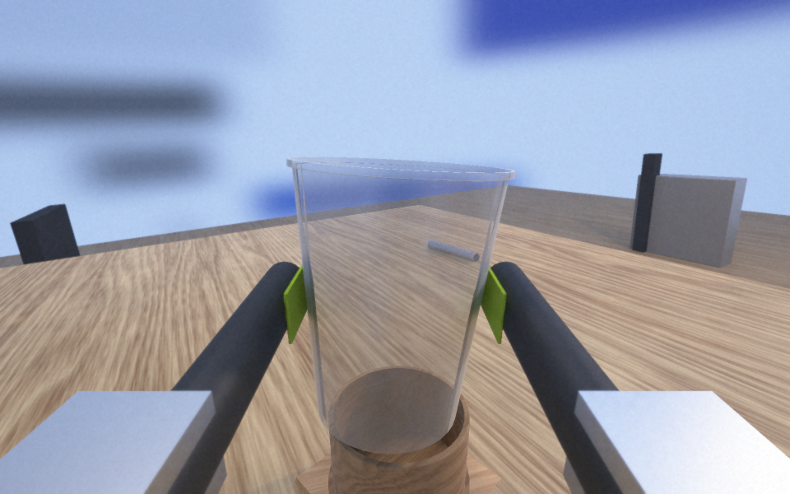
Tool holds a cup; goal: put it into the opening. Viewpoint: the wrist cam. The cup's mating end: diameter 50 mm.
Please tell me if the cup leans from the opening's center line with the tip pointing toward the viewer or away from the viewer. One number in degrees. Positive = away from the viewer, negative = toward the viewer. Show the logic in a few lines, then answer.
If it were straight, the cup would be seen about 49° from end-on
It's seen about 54° from end-on
Its rear end leans 54 - 49 = 5° away from the viewer, so its tip points toward the viewer
Final answer: -5
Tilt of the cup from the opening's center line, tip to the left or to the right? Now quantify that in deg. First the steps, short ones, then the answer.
Tip at (387, 401)
50 mm back along its center line: (394, 272)
If it were straight, that would be at (386, 276)
The difference has a component of 8.4 px to the right
At about 3.03 px/mm, that's 8.4 / 3.03 = 2.8 mm
Its rear end leans asin(2.8 / 50) = 3° that way, so its tip points to the left
Final answer: left, 3°
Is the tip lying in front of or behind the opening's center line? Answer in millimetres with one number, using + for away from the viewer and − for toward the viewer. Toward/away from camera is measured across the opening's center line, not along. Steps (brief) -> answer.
Tip at (387, 401), opening at (399, 408)
Gap along the axis ≈ 14.8 mm
Pushed straight in, it lands at (387, 433)
Its miss has a component of 25.5 px toward the viewer
Scale that way ≈ 1.89 px/mm
Offset = 25.5 / 1.89 = 13.5 mm
Final answer: -13.5
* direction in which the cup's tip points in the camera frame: [-0.05, 0.97, 0.25]
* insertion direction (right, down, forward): [0.00, 0.95, 0.33]
